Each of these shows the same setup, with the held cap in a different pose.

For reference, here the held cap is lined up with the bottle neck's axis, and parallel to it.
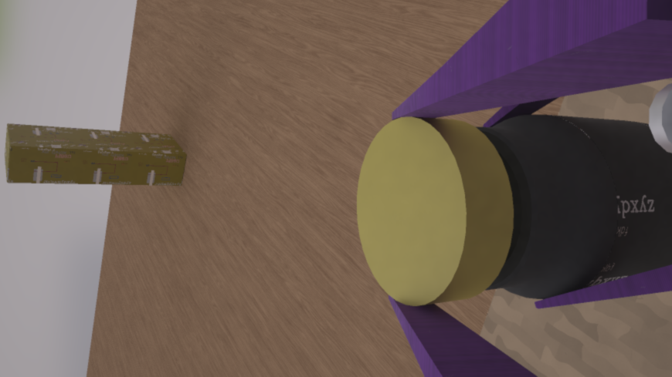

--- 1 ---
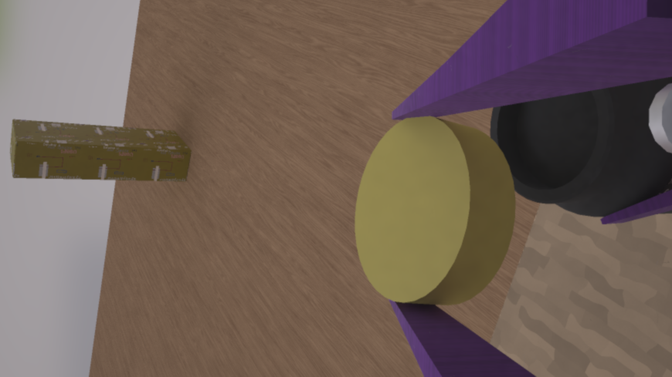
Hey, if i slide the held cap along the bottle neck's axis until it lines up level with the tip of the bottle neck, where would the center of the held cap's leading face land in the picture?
[532, 209]
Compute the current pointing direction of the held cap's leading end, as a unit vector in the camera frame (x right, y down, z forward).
[0.86, 0.18, 0.48]

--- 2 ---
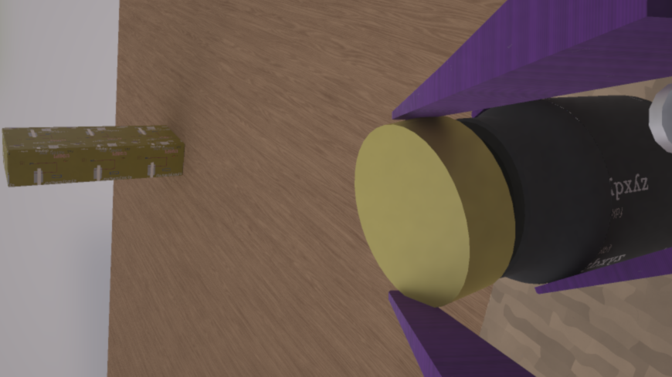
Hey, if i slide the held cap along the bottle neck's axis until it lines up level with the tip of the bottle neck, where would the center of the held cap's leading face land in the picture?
[464, 199]
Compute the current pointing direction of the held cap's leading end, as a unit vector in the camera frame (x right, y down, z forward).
[0.86, -0.21, 0.47]

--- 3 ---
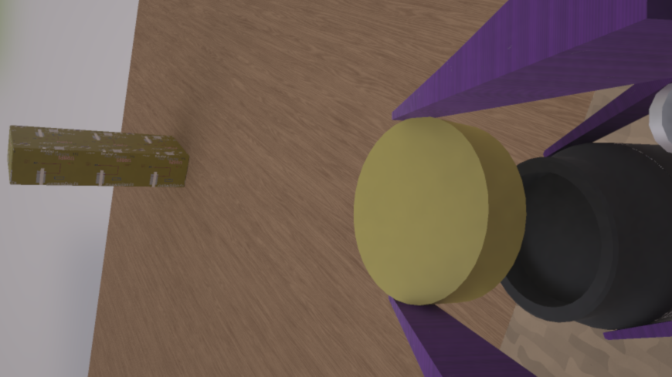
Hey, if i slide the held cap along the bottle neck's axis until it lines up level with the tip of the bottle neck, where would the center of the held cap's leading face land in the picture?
[511, 209]
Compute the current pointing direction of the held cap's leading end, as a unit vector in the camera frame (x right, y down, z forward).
[0.79, 0.12, 0.60]

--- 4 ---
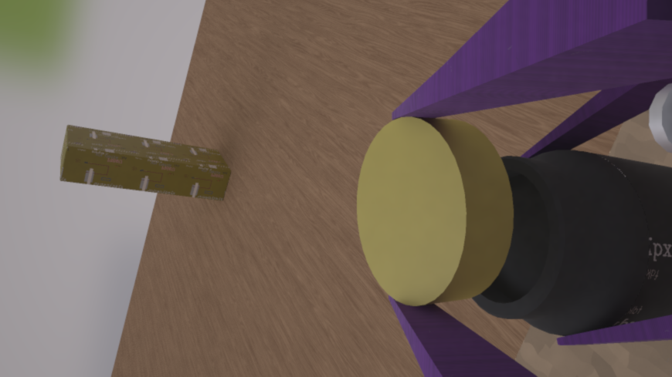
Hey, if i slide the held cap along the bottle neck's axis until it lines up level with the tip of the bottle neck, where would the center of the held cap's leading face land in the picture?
[497, 213]
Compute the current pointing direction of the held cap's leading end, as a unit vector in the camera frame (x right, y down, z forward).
[0.88, 0.02, 0.48]

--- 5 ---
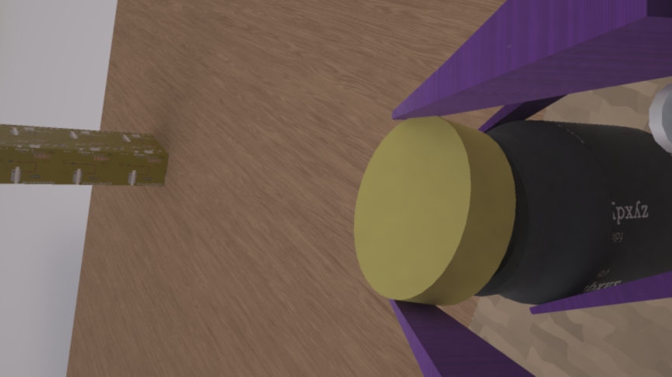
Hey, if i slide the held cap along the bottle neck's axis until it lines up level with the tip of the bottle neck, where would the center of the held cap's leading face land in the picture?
[467, 213]
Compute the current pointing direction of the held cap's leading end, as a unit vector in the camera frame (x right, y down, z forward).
[0.85, 0.24, 0.47]

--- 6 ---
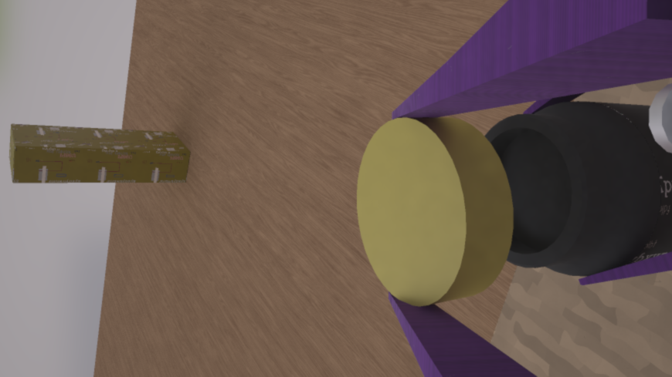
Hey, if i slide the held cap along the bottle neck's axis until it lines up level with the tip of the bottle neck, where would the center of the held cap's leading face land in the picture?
[518, 202]
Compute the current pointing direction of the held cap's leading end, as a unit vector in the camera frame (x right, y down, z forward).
[0.88, -0.04, 0.47]

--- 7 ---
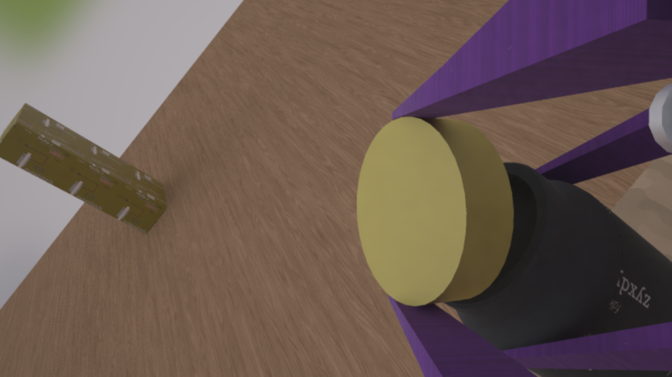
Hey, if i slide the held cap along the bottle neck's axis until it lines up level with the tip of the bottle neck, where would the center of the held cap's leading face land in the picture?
[479, 230]
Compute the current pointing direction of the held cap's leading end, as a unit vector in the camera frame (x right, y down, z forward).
[0.88, 0.02, 0.48]
